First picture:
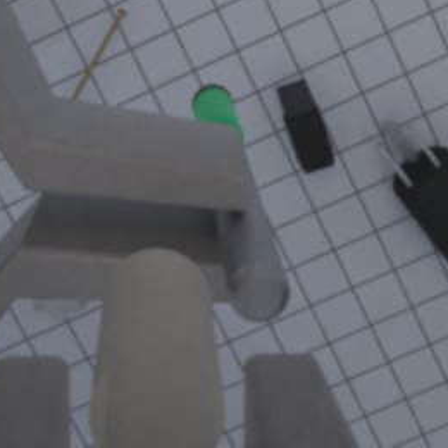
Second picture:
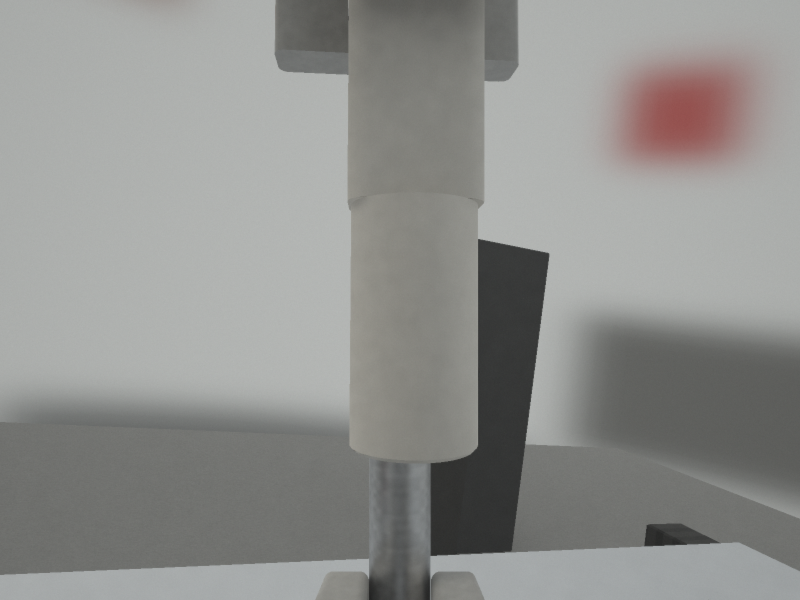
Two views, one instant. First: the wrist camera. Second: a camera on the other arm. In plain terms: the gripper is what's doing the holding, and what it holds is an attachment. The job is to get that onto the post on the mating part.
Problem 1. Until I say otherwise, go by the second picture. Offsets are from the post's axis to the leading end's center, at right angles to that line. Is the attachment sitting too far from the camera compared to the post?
No

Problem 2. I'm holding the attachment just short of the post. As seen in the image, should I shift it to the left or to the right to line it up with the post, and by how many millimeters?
To the left, 1.2 mm
